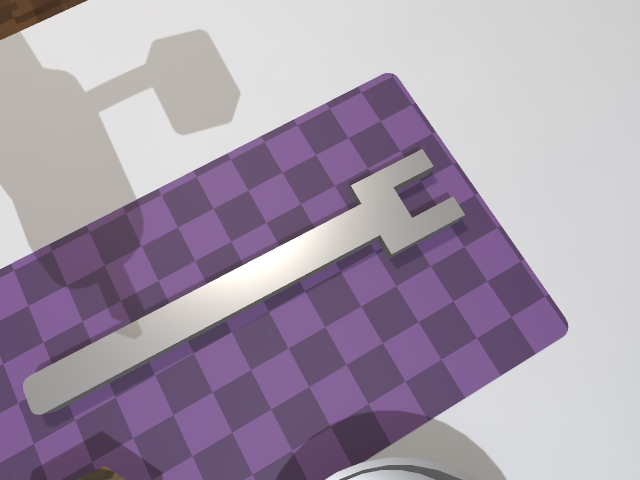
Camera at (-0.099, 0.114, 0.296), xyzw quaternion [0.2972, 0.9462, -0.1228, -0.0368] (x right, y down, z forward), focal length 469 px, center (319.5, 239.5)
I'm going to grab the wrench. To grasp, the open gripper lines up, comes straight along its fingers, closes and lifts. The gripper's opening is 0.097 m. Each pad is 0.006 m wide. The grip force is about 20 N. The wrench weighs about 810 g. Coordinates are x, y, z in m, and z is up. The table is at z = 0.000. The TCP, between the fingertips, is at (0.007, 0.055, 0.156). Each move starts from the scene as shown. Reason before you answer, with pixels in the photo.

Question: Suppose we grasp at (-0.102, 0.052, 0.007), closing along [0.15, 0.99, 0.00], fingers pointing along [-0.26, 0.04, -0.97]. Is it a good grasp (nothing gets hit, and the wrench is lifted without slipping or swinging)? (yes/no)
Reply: Open fingertips: (237, 210) and (302, 347)
Their height above the table: 0.007 m
Way in: clear.
The fingers overlap it by 0.008 m from their tips.
Width at the pads: 0.023 m
Once gripped, the pads press on it head-on.
Weight: about 810 g
Center of mass: (267, 276)
The pads can hold that.
Answer: yes

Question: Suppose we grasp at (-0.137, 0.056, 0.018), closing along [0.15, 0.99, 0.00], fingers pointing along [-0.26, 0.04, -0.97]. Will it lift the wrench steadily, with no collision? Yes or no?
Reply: Open fingertips: (285, 180) and (355, 318)
Their height above the table: 0.018 m
Way in: clear.
Between the pads: nothing. They close 0.003 m short of it.
Answer: No

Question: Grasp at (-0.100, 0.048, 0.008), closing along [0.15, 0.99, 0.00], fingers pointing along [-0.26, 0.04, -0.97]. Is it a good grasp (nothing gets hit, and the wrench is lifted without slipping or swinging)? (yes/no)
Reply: Open fingertips: (232, 206) and (296, 344)
Their height above the table: 0.008 m
Way in: clear.
The fingers overlap it by 0.006 m from their tips.
Width at the pads: 0.023 m
Once gripped, the pads press on it head-on.
Weight: about 810 g
Center of mass: (267, 276)
The pads can hold that.
Answer: yes

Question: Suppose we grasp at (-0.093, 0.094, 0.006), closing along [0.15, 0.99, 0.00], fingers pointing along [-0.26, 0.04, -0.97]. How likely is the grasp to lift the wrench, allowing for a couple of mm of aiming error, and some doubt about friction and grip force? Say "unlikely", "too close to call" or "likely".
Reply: Open fingertips: (262, 270) and (330, 417)
Their height above the table: 0.006 m
Way in: a finger hits the wrench at (251, 263).
Answer: unlikely
